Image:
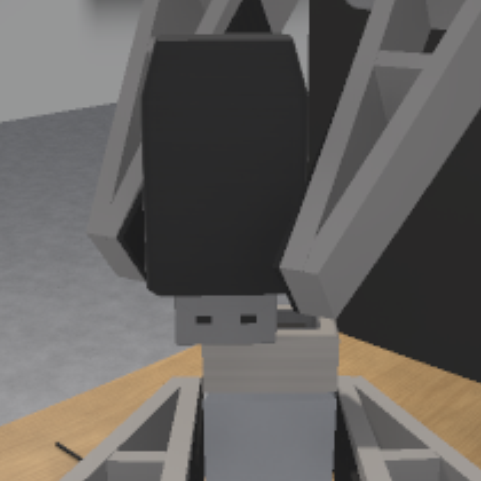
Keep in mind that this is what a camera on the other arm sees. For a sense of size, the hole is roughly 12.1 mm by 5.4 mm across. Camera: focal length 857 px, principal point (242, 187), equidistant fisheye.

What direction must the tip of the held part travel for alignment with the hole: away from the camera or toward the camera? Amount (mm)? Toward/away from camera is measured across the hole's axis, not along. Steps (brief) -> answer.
Leading end at (225, 336), hole at (269, 319)
Gap along the axis ≈ 2.1 mm
Pushed straight in, it lands at (225, 351)
Its miss has a component of 32.5 px toward the camera
Scale that way ≈ 3.44 px/mm
Offset = 32.5 / 3.44 = 9.4 mm
Final answer: 9.4 mm away
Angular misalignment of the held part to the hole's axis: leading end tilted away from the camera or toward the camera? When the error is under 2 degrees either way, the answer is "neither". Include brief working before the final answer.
If it were straight, the held part would be seen about 64° from end-on
It's seen about 64° from end-on
Its back end leans 64 - 64 = 0°
Final answer: neither
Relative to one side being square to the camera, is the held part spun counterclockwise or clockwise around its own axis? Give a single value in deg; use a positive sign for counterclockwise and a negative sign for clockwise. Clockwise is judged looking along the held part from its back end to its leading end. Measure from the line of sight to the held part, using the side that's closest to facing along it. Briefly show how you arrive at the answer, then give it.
Across its leading end, its midline runs from (176, 337) to (274, 335)
Square to the camera, that would run from (176, 336) to (274, 335)
So it's rolled about 2° counterclockwise
Final answer: +2
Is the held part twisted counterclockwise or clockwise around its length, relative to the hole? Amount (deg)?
3 degrees counterclockwise
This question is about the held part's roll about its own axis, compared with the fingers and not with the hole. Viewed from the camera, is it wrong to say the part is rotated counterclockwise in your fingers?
No
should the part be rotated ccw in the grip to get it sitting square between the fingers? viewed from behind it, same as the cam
no
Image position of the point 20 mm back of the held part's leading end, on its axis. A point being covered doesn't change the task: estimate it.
(224, 173)
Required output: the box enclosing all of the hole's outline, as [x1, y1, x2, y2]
[222, 310, 317, 328]
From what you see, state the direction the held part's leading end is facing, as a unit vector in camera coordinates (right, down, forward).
[0.00, 0.96, 0.27]
